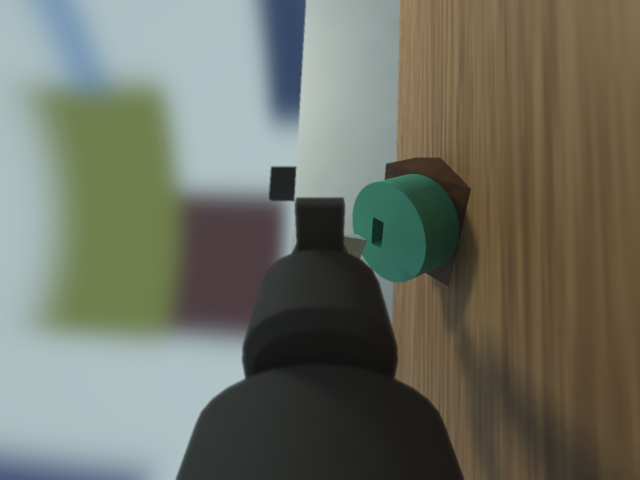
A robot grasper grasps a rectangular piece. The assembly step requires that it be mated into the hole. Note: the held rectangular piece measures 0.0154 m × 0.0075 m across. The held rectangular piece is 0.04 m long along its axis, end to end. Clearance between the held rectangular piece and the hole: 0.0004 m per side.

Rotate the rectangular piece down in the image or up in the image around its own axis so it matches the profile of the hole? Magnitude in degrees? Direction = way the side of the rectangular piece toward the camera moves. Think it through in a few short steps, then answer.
Across its tip, its midline runs from (354, 262) to (363, 238)
Matched to the hole, that would run from (354, 262) to (363, 238)
So it's rolled about 0°
So: 0°

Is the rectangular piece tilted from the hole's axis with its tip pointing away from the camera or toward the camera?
away

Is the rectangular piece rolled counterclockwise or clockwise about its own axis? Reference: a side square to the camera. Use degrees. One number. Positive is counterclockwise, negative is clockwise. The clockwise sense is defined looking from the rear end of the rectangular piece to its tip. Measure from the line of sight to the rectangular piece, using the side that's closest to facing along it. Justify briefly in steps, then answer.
Across its tip, its midline runs from (354, 262) to (363, 238)
Square to the camera, that would run from (357, 263) to (360, 237)
So it's rolled about 20° clockwise
So: -20

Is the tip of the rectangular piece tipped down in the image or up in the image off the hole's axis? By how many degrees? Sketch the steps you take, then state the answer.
Tip at (358, 250)
30 mm back along its center line: (314, 244)
If it were straight, that would be at (311, 268)
The difference has a component of 20.9 px up in the image
At about 2.05 px/mm, that's 20.9 / 2.05 = 10.2 mm
Its rear end leans asin(10.2 / 30) = 20° that way, so its tip points down in the image
So: 20° down

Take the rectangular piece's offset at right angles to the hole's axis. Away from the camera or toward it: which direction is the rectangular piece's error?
Away from the camera.
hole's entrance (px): (377, 233)
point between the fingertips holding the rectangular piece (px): (319, 241)
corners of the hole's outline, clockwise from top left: (373, 217), (383, 222), (381, 249), (371, 243)
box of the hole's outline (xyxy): [371, 217, 383, 249]
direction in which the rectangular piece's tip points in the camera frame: [0.79, 0.12, 0.60]
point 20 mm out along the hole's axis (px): (347, 243)
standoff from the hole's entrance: 11.8 mm
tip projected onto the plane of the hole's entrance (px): (375, 244)
